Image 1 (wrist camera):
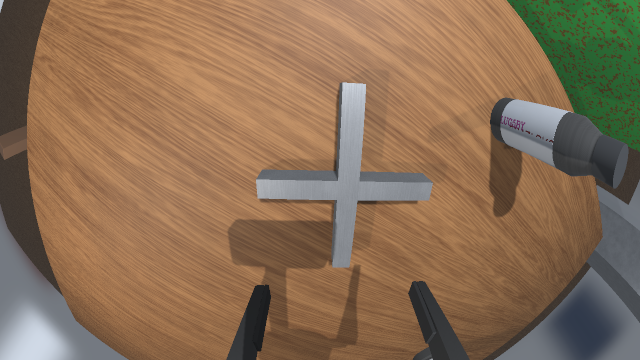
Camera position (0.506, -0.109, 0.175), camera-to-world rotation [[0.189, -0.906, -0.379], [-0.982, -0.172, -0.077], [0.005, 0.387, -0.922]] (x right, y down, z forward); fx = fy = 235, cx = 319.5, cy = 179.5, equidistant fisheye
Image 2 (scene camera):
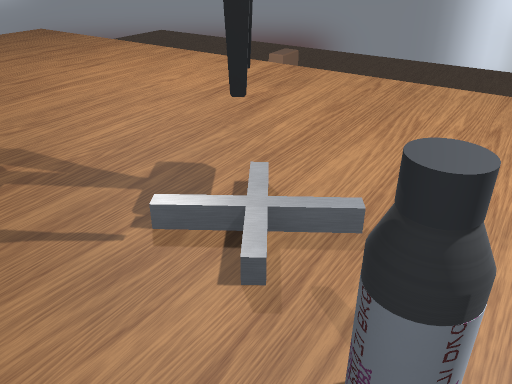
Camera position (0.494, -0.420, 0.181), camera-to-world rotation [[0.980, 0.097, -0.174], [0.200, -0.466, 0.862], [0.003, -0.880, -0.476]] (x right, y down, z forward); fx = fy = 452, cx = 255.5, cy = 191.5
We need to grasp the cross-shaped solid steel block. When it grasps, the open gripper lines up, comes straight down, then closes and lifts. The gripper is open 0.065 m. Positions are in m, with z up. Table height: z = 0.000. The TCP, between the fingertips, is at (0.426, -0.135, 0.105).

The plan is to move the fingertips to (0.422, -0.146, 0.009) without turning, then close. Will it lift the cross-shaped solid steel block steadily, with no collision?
Yes

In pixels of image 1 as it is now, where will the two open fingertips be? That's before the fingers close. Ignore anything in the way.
(303, 202) and (382, 202)
